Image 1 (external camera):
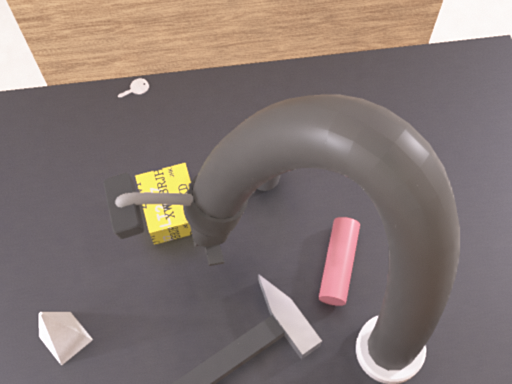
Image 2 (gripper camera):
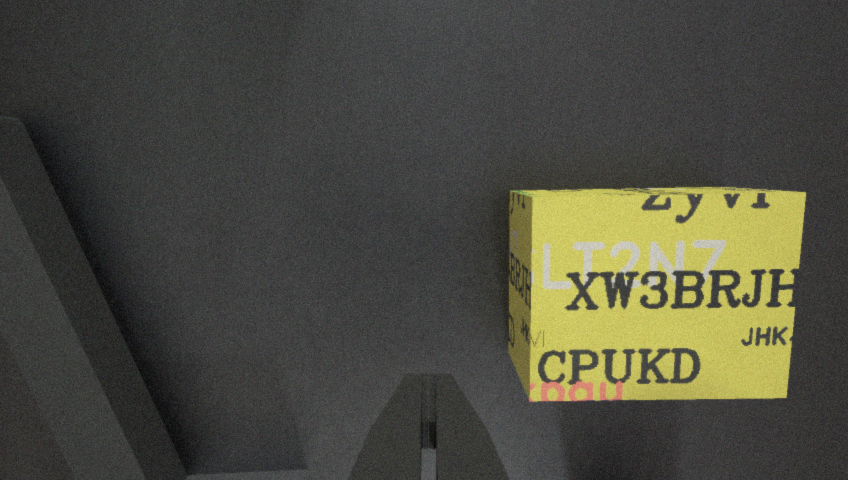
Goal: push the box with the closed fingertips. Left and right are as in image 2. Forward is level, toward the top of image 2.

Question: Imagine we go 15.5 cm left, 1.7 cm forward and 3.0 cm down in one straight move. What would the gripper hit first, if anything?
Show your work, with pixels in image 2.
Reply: Path of the gripper's tip: [428, 385] to [24, 308]
Height above the table: 6.1 cm to 3.1 cm
Nothing is in the way.
Answer: Nothing
